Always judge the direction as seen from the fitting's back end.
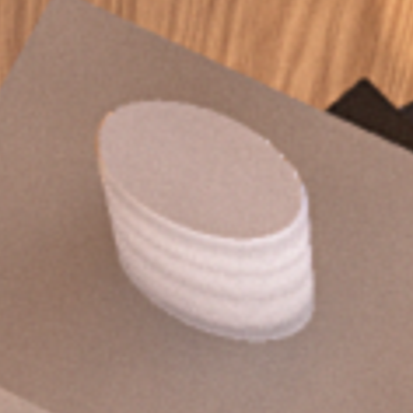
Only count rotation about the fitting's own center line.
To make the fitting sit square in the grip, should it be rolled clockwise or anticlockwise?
Anticlockwise
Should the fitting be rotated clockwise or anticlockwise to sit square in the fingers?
Anticlockwise
